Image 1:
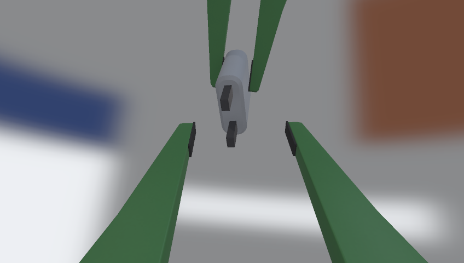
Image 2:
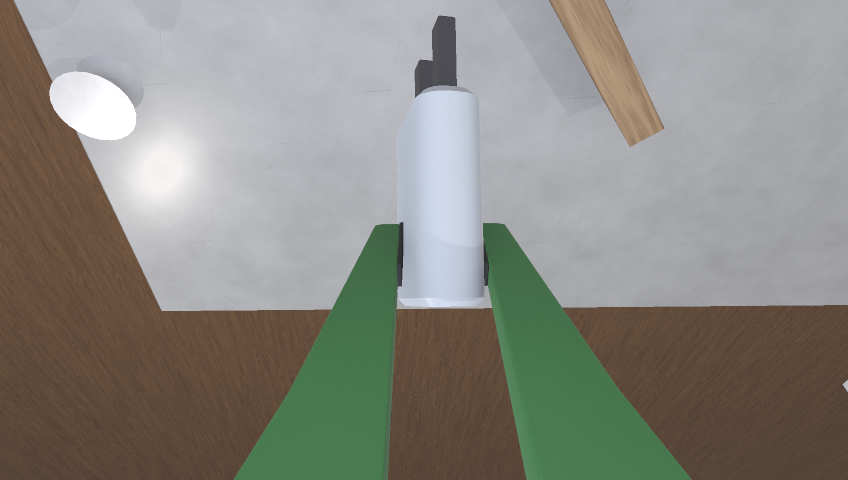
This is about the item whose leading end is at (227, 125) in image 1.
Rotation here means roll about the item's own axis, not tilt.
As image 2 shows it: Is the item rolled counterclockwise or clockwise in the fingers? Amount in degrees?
11.2° clockwise
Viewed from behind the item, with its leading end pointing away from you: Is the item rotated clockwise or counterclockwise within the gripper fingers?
Clockwise
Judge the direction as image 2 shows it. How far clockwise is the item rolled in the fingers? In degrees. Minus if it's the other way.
11.2
